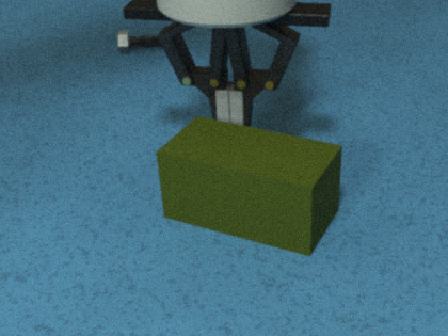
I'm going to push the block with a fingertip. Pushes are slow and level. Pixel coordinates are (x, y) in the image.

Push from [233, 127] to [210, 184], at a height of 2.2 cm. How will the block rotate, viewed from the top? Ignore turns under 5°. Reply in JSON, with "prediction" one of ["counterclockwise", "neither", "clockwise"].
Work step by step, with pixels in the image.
In the image, it goes mostly down.
The center of mass is at [250, 182].
The push's line passes left of the center of mass.
Pushing down, left of the center of mass, turns it counterclockwise.
Answer: {"prediction": "counterclockwise"}
